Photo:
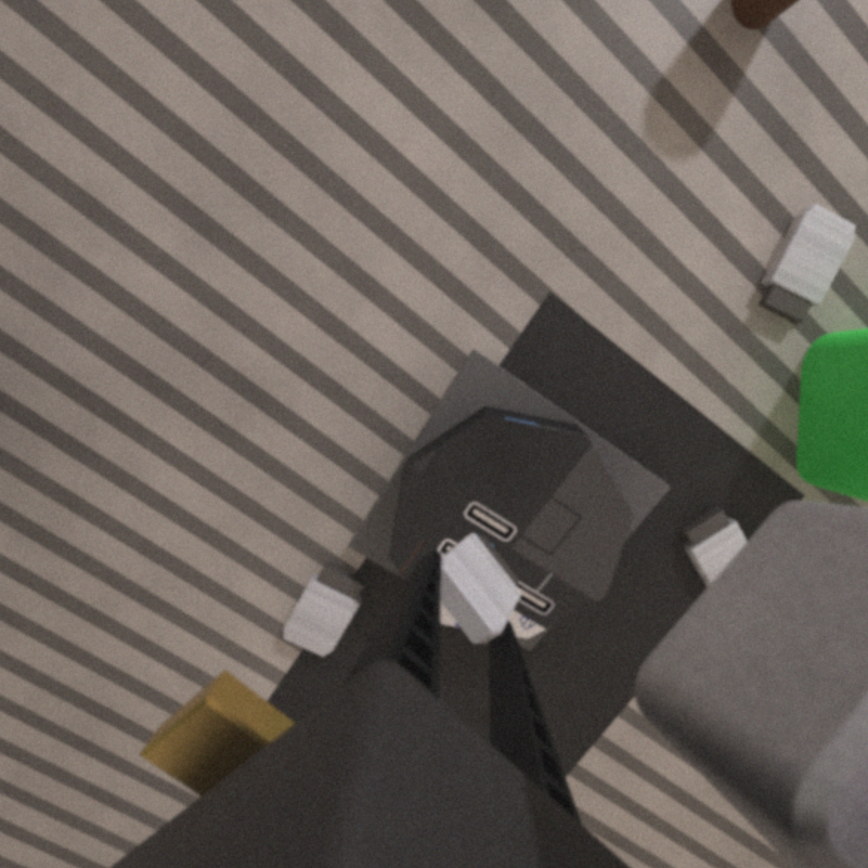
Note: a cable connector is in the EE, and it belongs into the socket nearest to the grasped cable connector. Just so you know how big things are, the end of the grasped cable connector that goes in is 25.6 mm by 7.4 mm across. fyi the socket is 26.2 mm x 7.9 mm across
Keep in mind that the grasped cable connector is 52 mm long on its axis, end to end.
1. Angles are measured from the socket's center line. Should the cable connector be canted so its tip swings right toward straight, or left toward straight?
Left
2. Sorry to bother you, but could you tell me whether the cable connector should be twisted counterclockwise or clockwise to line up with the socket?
Counterclockwise
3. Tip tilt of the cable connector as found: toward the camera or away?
As found, the tip is tilted 12.8° away from the camera.
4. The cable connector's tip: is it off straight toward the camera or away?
Away, by 12.8°.
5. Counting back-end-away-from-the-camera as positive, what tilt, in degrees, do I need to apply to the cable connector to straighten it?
12.8 degrees
